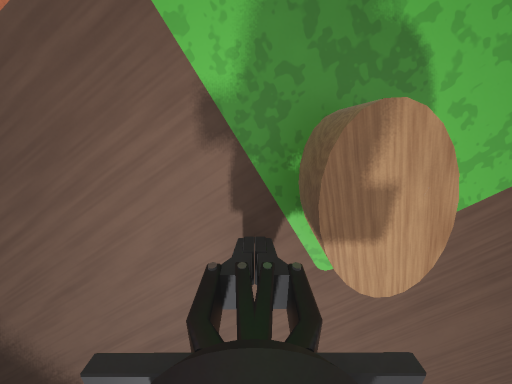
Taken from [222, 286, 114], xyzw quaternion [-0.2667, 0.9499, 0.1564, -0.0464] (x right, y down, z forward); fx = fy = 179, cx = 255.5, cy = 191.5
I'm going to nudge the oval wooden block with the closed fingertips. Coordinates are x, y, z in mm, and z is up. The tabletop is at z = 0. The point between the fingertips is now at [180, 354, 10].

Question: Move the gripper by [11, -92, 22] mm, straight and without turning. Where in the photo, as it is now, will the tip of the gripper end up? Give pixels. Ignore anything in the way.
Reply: [345, 118]

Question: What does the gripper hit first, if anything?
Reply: The oval wooden block
